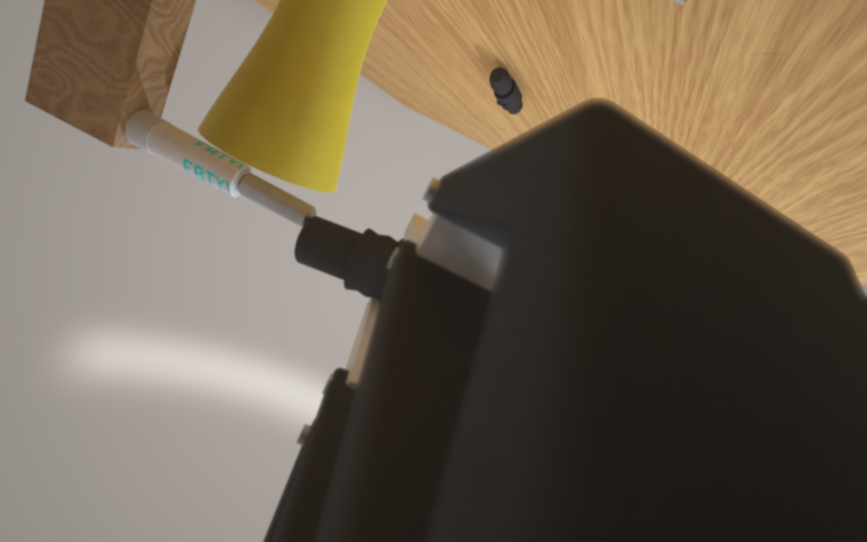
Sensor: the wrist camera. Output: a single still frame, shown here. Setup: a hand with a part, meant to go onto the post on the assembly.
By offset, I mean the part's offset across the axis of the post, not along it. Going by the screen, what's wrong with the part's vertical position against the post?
It's low

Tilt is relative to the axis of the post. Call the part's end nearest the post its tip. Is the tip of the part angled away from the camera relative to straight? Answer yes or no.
yes

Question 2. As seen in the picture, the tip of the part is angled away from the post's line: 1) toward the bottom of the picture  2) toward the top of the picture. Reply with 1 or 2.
1
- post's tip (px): (312, 219)
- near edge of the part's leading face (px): (297, 235)
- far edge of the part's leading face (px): (316, 242)
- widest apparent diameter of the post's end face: 17 px
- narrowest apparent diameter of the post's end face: 5 px
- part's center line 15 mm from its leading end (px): (349, 255)
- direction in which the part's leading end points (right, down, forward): [-0.93, -0.36, 0.05]
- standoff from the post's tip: 1.9 mm
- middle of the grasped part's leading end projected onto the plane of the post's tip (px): (302, 236)
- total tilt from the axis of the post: 10 deg
